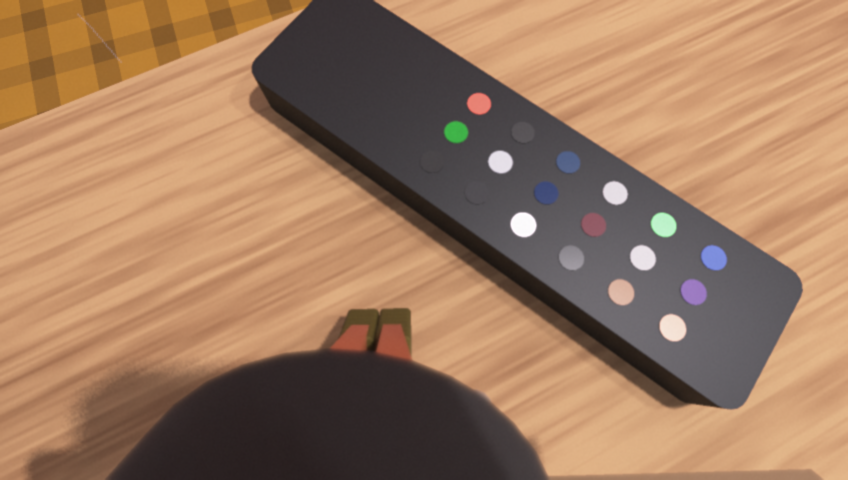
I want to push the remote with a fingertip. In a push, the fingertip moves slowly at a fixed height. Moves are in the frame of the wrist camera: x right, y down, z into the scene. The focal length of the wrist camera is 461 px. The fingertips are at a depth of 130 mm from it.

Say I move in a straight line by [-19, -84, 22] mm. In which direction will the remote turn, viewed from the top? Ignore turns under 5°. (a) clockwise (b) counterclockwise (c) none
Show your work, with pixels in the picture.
The push goes from [379, 324] to [327, 58].
In the picture, it goes mostly up.
The center of mass is at [505, 181].
The push's line passes left of the center of mass.
Pushing up, left of the center of mass, turns it clockwise.
Answer: a

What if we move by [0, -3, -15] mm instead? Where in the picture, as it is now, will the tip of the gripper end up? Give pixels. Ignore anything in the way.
[373, 325]

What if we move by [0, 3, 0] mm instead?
[379, 337]
